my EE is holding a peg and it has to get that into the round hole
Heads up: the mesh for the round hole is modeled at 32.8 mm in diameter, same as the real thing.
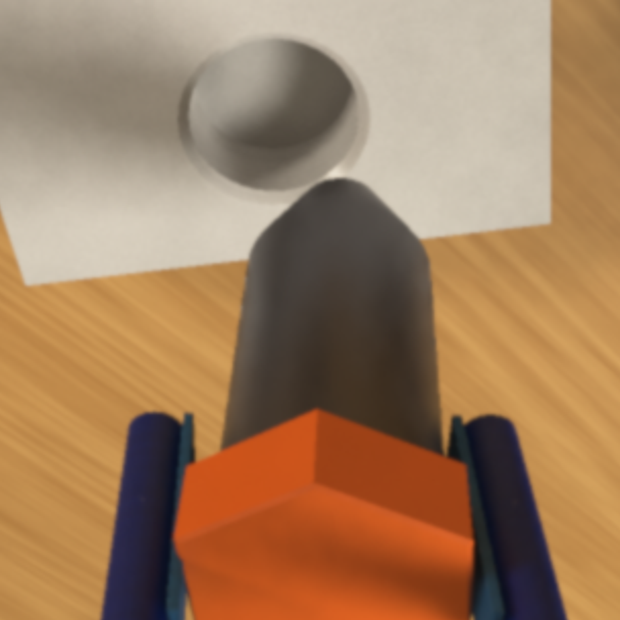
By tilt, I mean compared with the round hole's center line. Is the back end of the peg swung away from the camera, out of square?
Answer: Yes
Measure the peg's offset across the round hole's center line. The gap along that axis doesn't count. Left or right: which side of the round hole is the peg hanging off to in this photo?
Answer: right
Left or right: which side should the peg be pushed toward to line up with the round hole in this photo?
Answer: left
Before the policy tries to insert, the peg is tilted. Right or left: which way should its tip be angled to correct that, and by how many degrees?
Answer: Left, 5 degrees
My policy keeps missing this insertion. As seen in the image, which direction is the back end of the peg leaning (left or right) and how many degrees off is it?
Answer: Left, 5 degrees
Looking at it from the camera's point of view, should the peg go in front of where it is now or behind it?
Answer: front
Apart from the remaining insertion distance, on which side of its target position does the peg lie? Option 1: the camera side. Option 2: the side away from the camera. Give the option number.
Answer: 2
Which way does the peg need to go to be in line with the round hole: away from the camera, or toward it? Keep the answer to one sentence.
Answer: It needs to go toward the camera.
